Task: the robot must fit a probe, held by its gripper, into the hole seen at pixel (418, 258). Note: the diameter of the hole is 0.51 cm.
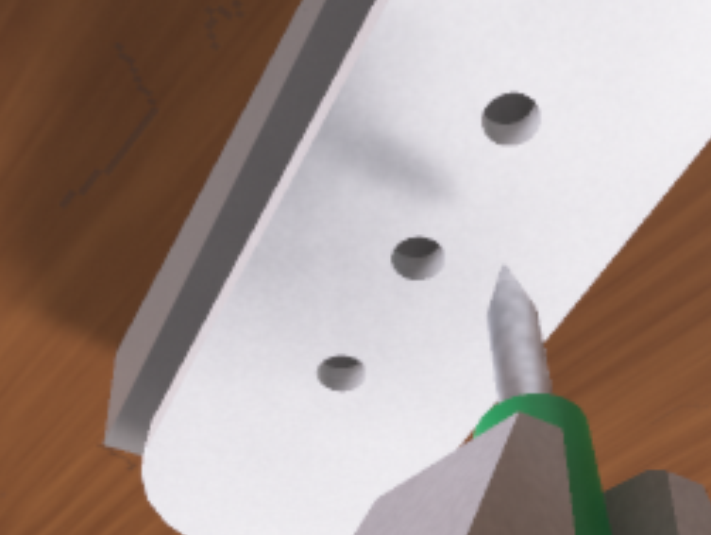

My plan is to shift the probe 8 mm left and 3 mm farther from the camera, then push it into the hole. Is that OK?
Yes. It's already straight, so go ahead.
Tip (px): (504, 267)
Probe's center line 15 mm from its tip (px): (523, 385)
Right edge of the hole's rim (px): (445, 255)
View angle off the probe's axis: 38 deg
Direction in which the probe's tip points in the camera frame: [-0.11, -0.74, 0.66]
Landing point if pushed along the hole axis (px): (496, 224)
